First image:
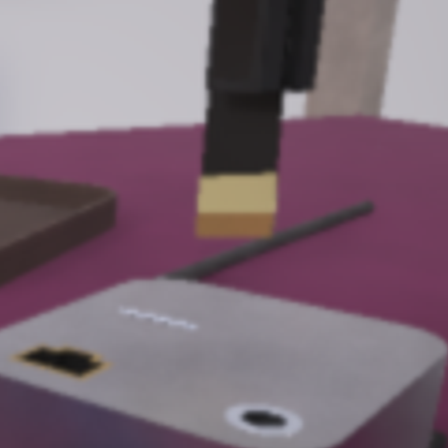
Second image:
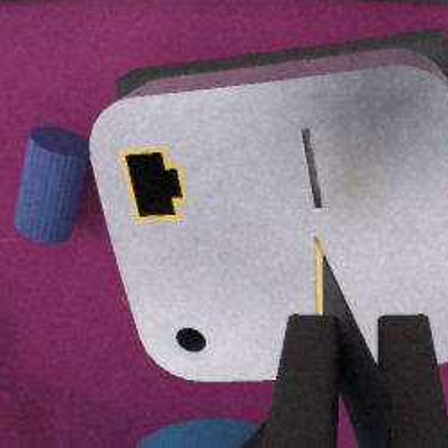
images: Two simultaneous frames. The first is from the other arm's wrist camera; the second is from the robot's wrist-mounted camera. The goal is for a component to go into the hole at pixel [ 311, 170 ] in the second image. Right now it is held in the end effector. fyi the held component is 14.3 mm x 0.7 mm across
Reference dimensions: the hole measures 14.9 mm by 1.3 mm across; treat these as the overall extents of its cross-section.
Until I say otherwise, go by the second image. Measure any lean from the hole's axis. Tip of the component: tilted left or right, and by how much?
Left by 9.6°
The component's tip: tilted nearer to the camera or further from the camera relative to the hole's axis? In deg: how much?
further, 12.6°
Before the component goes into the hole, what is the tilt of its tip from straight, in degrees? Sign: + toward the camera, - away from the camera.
-12.6°
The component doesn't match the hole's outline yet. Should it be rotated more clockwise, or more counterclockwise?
It should be rotated more counterclockwise.
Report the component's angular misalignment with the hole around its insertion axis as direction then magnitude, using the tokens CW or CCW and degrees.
CW 8.5
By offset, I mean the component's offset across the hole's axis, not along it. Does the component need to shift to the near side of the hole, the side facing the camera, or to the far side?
near
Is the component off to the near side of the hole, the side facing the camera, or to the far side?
far
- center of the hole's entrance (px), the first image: [156, 318]
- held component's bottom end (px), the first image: [232, 236]
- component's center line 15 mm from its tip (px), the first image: [240, 145]
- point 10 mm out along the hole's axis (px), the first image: [161, 264]
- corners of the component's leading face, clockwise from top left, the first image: [195, 236], [270, 237], [272, 237], [197, 236]
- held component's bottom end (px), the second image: [316, 279]
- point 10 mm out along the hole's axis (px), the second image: [305, 191]
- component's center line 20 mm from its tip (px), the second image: [335, 329]
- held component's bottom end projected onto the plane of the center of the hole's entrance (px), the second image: [325, 234]
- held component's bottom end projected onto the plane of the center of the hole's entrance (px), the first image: [221, 333]
